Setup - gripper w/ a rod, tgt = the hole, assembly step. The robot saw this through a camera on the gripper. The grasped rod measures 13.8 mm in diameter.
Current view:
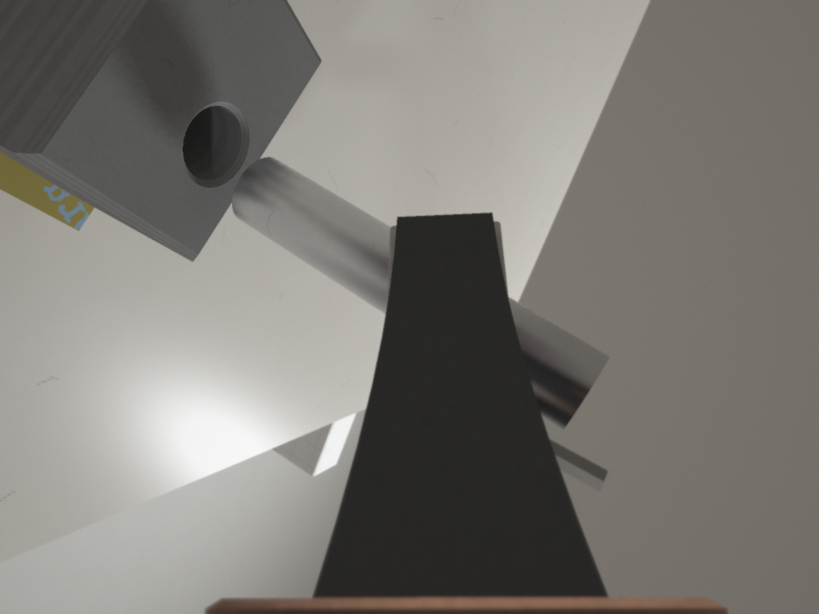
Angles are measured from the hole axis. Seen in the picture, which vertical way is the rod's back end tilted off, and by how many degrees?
Down, 6°
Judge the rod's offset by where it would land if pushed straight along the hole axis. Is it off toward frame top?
No
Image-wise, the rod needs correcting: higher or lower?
Higher
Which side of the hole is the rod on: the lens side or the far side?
the far side
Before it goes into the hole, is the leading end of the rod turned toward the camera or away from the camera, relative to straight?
toward
